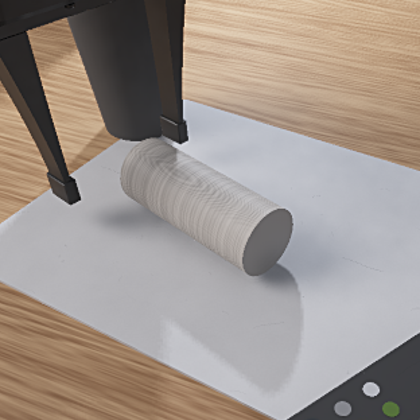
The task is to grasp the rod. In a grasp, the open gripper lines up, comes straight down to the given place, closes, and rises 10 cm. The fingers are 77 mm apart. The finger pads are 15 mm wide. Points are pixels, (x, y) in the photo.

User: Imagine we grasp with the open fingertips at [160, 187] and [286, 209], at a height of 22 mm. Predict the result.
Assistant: A finger hits the rod on the way in.
